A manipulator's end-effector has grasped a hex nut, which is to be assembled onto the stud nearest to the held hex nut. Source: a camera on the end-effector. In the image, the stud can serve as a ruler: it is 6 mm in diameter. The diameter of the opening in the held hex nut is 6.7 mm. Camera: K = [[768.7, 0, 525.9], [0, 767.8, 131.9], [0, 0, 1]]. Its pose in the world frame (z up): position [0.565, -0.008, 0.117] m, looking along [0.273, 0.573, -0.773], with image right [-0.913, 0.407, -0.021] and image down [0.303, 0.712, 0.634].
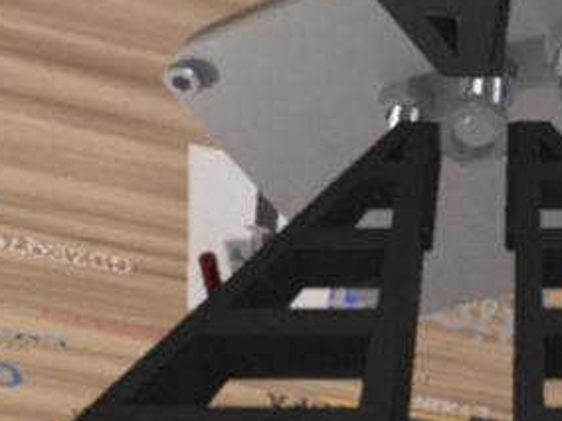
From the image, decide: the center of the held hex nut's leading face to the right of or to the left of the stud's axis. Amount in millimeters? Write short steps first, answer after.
Leading end at x=476, y=125, stud at x=483, y=126
Gap along the axis ≈ 5.5 mm
Pushed straight on, it lands at x=478, y=103
Its miss has a component of 7.0 px left
Scale that way ≈ 6.28 px/mm
Offset = 7.0 / 6.28 = 1.1 mm
Answer: left, 1.1 mm
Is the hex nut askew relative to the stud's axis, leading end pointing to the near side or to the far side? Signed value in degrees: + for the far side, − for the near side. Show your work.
Leading end at x=476, y=125
10 mm back along its center line: x=470, y=149
If it were straight, that would be at x=471, y=169
The difference has a component of 17.7 px to the near side
At about 5.3 px/mm, that's 17.7 / 5.3 = 3.3 mm
Its tail end leans asin(3.3 / 10) = 19° that way, so its leading end points to the far side
Answer: 19
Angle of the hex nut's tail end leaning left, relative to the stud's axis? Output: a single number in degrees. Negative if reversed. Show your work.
Leading end at x=476, y=125
10 mm back along its center line: x=470, y=149
If it were straight, that would be at x=471, y=169
The difference has a component of 3.0 px left
At about 7.11 px/mm, that's 3.0 / 7.11 = 0.4 mm
Its tail end leans asin(0.4 / 10) = 2° that way, so its leading end points right
Answer: 2
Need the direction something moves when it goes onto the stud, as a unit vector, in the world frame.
[0.00, 0.00, -1.00]
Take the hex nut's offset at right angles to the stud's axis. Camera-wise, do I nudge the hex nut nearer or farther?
farther
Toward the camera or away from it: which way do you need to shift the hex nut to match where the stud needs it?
Away
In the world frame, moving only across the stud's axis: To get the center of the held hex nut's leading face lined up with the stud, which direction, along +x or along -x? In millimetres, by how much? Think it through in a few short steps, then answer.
Move right ≈ 1.1 mm, along [-0.86, 0.51, 0.00]
Move to the far side ≈ 4.4 mm, along [0.51, 0.86, 0.00]
x: 1.1 × -0.86 + 4.4 × 0.51 = 1.3 mm
Answer: +x, 1.3 mm
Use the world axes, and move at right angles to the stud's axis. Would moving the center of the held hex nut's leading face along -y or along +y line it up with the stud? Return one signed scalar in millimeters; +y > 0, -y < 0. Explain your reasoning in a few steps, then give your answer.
Move right ≈ 1.1 mm, along [-0.86, 0.51, 0.00]
Move to the far side ≈ 4.4 mm, along [0.51, 0.86, 0.00]
y: 1.1 × 0.51 + 4.4 × 0.86 = 4.3 mm
Answer: 4.3
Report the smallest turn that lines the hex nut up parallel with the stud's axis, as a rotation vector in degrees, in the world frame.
[-18, 8, 0]
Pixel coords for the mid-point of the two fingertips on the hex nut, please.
x=474, y=131
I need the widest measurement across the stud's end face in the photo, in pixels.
36 px
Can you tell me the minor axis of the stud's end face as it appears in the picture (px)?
28 px
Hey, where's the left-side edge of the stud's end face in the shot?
x=465, y=124
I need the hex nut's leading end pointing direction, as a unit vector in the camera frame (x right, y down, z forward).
[0.02, -0.34, 0.94]
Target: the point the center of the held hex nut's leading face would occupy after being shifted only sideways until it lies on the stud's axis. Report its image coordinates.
x=481, y=148
